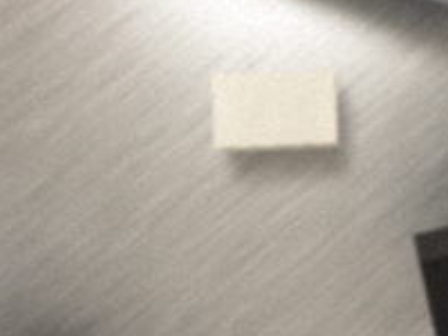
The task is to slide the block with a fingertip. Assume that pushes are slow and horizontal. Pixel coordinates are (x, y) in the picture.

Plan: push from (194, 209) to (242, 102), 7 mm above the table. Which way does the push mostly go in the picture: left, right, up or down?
up

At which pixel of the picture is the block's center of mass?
(278, 111)

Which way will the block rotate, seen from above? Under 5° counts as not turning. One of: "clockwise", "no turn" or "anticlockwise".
clockwise
